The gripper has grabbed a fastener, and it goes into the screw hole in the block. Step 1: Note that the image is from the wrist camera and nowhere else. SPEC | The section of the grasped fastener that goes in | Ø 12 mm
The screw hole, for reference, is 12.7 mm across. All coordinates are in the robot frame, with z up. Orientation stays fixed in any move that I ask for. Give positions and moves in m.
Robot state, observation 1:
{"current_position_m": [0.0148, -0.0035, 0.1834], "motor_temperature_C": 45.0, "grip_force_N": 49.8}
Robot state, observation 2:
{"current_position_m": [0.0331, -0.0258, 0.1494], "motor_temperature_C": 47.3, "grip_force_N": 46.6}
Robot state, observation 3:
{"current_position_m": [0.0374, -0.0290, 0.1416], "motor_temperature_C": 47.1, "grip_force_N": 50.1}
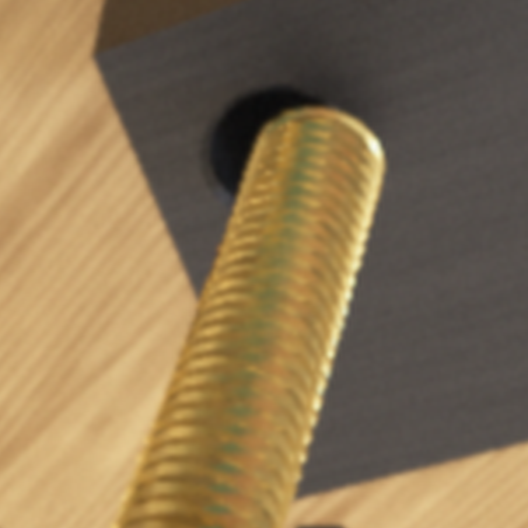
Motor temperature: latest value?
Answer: 47.1 C
